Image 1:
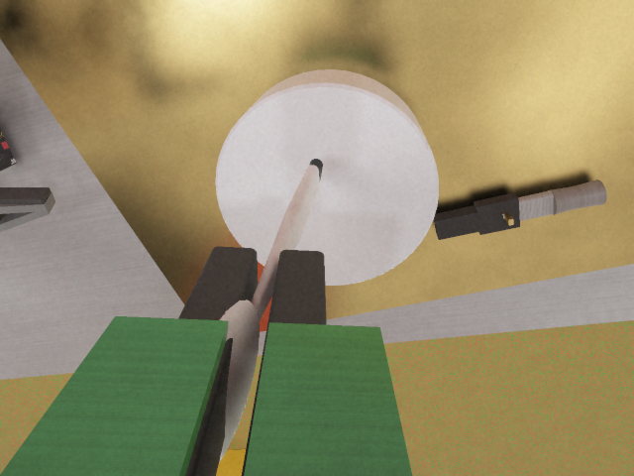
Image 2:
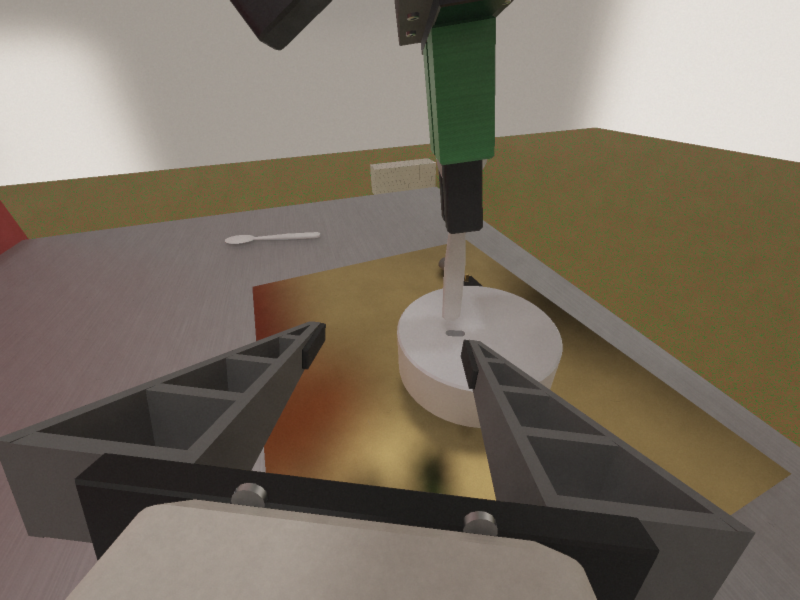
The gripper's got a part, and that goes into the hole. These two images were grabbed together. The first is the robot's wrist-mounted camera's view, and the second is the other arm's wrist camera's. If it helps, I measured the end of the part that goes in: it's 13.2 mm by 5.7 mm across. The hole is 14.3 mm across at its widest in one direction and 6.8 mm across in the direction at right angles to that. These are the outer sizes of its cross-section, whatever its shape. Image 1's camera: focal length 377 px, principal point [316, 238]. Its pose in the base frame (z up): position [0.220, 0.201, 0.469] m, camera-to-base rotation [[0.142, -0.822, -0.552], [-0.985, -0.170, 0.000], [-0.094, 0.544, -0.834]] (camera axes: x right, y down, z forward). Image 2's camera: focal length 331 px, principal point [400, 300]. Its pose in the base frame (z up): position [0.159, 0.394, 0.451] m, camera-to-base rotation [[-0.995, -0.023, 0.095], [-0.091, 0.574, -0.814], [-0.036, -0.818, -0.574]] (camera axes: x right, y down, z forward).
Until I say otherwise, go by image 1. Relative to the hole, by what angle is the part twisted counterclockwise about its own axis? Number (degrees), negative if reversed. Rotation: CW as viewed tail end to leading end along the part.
13
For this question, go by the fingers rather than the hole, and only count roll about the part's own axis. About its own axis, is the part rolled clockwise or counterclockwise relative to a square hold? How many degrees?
Counterclockwise, 8°
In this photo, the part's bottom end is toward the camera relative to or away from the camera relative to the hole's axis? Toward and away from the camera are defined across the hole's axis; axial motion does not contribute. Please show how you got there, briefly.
Image 1: leading end at [314, 174], hole at [315, 171]
Image 2: leading end at [450, 319], hole at [455, 333]
Let g be the gap along the axis, d the offset away from image 1's camera, and s the offset to the right in image 1
s ≈ 0.2 mm
In image 1 it looks 1.4 mm out along the axis: 0.4 g + 0.91 d = 1.4
In image 2 it looks 9.5 mm out along the axis: 0.76 g + 0.01 d + 0.65 s = 9.5
Solving: g = 12.4 mm, d = -3.9 mm
Answer: Toward
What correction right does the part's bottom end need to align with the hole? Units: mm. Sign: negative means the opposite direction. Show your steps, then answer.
Leading end at [314, 174], hole at [315, 171]
Gap along the axis ≈ 12.3 mm
Pushed straight in, it lands at [317, 164]
Its miss has a component of 0.3 px right
Scale that way ≈ 1.98 px/mm
Offset = 0.3 / 1.98 = 0.2 mm
Answer: -0.2
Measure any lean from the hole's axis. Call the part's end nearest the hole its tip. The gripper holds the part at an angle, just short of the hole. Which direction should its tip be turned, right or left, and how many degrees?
Left, 4 degrees
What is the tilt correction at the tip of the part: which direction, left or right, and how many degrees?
Left, 4°
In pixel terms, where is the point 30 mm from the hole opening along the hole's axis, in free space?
[308, 198]
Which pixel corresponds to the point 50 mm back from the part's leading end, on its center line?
[291, 228]
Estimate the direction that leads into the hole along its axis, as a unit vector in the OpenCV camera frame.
[0.09, -0.54, 0.83]
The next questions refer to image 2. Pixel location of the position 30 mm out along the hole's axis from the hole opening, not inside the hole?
[457, 299]
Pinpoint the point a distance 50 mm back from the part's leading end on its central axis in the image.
[455, 259]
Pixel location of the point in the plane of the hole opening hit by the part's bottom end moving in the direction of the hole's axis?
[449, 332]
